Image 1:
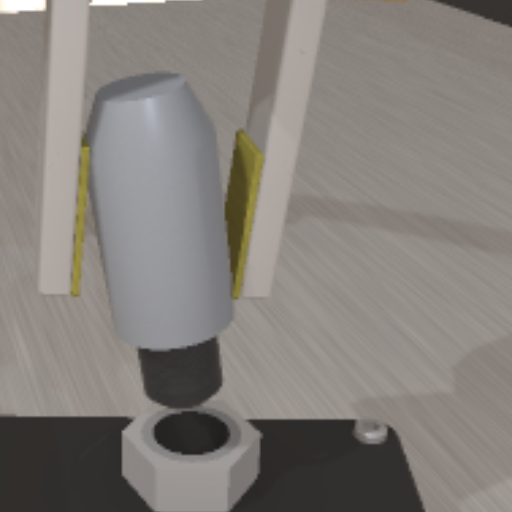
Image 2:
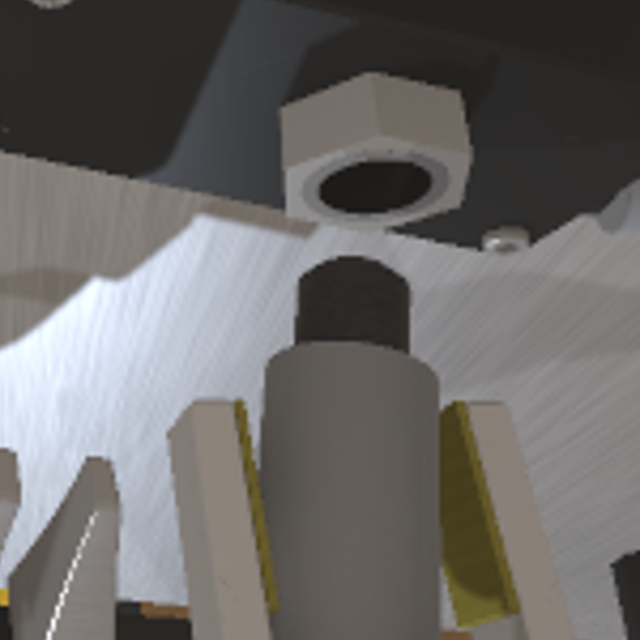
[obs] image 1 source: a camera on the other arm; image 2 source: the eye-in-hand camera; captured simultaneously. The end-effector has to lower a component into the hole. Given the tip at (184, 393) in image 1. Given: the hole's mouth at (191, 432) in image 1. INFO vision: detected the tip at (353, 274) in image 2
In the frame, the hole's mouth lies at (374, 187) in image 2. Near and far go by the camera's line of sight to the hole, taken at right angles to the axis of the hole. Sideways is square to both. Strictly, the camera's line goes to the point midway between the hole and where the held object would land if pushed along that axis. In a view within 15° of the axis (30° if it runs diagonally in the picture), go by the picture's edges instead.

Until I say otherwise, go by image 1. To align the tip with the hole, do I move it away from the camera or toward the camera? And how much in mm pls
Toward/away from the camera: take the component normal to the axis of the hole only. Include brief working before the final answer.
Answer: Image 1: tip at (184, 393), hole at (191, 432)
Image 2: tip at (353, 274), hole at (374, 187)
Let g be the gap along the axis, d the offset away from image 1's camera, and s the offset to the right in image 1
s ≈ -1.2 mm
In image 1 it looks 6.2 mm out along the axis: 0.82 g + 0.57 d = 6.2
In image 2 it looks 10.3 mm out along the axis: 0.86 g - 0.4 d + 0.32 s = 10.3
Solving: g = 10.5 mm, d = -4.2 mm
=> away, 4.2 mm
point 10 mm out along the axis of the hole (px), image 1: (192, 382)
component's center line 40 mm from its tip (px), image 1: (149, 153)
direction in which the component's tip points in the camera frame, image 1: [0.17, 0.83, 0.53]
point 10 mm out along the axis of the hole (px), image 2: (383, 258)
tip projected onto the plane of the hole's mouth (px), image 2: (344, 201)
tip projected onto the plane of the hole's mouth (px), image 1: (183, 446)
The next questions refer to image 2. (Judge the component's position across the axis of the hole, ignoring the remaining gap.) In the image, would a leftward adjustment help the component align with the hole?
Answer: No
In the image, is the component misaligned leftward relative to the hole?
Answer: Yes
